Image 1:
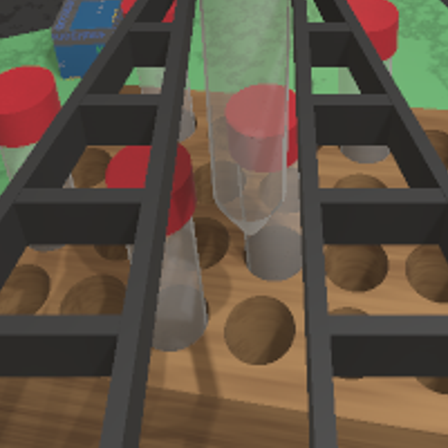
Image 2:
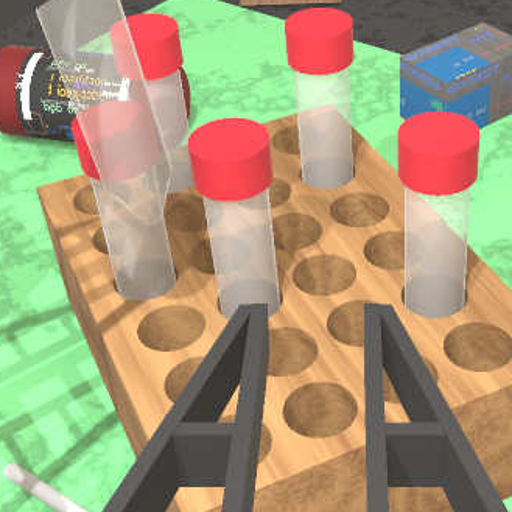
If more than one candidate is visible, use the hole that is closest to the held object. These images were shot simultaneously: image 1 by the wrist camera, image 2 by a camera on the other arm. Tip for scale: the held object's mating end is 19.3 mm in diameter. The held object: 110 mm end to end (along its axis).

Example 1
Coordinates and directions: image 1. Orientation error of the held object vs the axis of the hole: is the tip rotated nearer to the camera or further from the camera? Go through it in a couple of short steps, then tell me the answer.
If it were straight, the held object would be seen about 40° from end-on
It's seen about 33° from end-on
Its back end leans 40 - 33 = 7° nearer to the camera, so its tip points further from the camera
Answer: Further
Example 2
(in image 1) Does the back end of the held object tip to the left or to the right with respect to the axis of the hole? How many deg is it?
Right, 2 degrees
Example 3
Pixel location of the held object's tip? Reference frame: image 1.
(250, 226)
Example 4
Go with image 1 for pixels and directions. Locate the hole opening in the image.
(259, 329)
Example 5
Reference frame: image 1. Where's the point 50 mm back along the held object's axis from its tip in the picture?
(247, 101)
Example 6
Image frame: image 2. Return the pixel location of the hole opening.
(171, 327)
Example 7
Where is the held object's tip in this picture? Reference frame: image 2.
(153, 219)
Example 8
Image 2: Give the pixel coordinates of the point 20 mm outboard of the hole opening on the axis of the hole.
(161, 279)
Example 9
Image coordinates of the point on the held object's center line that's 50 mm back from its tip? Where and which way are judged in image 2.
(103, 77)
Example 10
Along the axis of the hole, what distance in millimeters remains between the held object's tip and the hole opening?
41.9 mm
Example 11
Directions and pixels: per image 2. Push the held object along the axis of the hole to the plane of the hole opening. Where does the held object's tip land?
(174, 326)
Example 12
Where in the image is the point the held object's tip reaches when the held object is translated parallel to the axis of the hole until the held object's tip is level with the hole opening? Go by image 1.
(260, 325)
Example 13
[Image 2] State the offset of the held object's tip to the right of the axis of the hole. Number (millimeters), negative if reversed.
+1.1
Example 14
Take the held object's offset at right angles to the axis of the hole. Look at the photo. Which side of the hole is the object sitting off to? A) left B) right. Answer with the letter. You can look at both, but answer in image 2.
B
